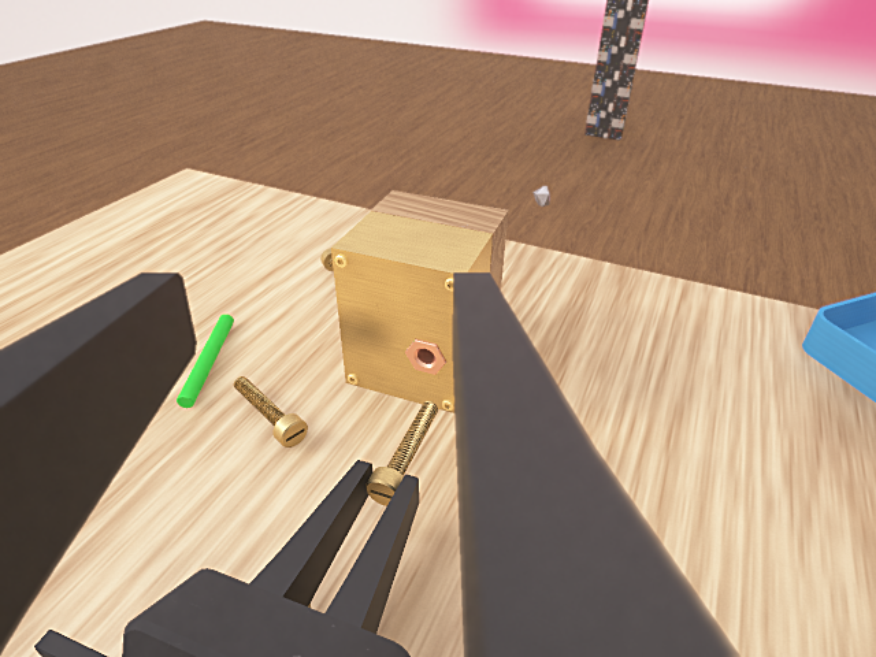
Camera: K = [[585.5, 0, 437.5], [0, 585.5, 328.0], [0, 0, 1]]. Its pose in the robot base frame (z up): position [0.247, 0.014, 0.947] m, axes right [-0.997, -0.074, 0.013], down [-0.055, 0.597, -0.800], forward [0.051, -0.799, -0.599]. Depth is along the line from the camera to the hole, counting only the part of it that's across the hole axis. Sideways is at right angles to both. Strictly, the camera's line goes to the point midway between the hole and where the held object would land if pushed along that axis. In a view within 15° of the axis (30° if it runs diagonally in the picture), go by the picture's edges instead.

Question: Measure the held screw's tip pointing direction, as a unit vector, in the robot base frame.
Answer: [-0.29, -0.96, 0.00]

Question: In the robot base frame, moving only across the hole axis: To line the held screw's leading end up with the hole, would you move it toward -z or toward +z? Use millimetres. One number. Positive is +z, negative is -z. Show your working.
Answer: Move to the right ≈ -14.3 mm, along [-0.89, 0.27, -0.38]
Move away from the viewer ≈ -0.2 mm, along [0.36, -0.11, -0.93]
z: -14.3 × -0.38 + -0.2 × -0.93 = 5.6 mm
=> 5.6

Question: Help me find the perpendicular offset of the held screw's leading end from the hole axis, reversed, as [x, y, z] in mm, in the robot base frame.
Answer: [12.6, -3.8, 5.6]

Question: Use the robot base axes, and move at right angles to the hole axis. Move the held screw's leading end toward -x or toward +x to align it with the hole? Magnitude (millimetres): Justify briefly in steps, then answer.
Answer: Move to the right ≈ -14.3 mm, along [-0.89, 0.27, -0.38]
Move away from the viewer ≈ -0.2 mm, along [0.36, -0.11, -0.93]
x: -14.3 × -0.89 + -0.2 × 0.36 = 12.7 mm
=> +x, 12.7 mm
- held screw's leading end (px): [430, 407]
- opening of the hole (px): [424, 358]
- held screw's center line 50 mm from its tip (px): [384, 489]
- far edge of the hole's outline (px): [421, 363]
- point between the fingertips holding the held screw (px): [390, 478]
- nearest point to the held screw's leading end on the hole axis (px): [404, 390]
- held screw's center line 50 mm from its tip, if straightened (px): [384, 490]
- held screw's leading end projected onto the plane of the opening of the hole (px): [449, 373]
